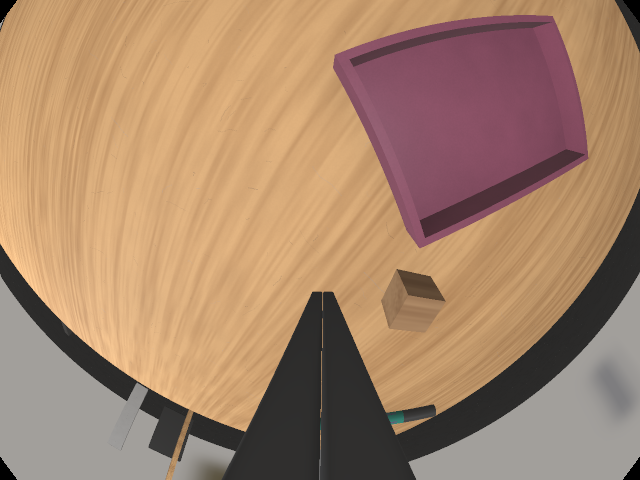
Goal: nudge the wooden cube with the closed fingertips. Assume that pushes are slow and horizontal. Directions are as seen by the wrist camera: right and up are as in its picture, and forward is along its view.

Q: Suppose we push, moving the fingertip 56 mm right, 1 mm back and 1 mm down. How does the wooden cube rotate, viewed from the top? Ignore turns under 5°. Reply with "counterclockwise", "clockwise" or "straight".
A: clockwise
